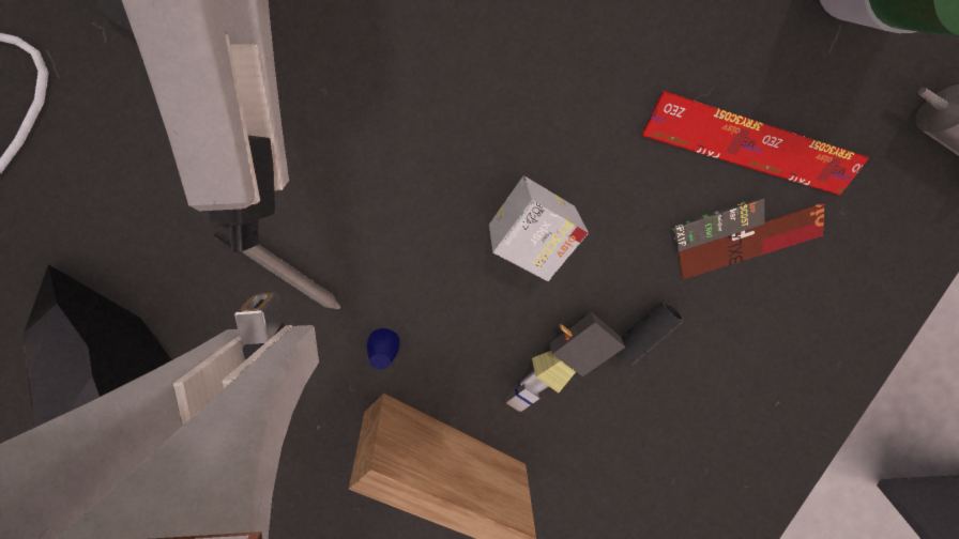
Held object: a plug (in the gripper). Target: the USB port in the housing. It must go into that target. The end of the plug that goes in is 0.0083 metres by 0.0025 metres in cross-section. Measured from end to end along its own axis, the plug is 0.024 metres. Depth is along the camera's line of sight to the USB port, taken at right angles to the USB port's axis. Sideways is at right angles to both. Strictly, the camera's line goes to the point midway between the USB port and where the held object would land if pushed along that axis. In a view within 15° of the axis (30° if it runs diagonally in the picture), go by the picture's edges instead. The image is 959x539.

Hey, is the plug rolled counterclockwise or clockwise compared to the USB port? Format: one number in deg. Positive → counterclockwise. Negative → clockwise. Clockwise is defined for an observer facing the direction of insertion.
-14

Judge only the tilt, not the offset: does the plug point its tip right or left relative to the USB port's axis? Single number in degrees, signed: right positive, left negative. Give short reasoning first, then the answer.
Tip at (245, 247)
10 mm back along its center line: (243, 204)
If it were straight, that would be at (236, 204)
The difference has a component of 6.6 px right
At about 5.09 px/mm, that's 6.6 / 5.09 = 1.3 mm
Its rear end leans asin(1.3 / 10) = 7° that way, so its tip points left
Answer: -7

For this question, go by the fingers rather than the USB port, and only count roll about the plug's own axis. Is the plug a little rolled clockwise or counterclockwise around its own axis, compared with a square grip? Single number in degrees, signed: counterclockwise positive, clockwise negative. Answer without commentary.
-14

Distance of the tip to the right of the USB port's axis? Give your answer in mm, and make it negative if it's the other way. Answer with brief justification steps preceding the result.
Tip at (245, 247), USB port at (257, 301)
Gap along the axis ≈ 13.3 mm
Pushed straight in, it lands at (257, 301)
Its miss has a component of 0.0 px right
Scale that way ≈ 4.72 px/mm
Offset = 0.0 / 4.72 = 0.0 mm
Answer: 0.0

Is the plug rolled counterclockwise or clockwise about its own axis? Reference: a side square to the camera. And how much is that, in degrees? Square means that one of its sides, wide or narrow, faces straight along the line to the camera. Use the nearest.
clockwise, 34°
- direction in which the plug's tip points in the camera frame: [-0.11, 0.94, 0.31]
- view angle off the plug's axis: 73°
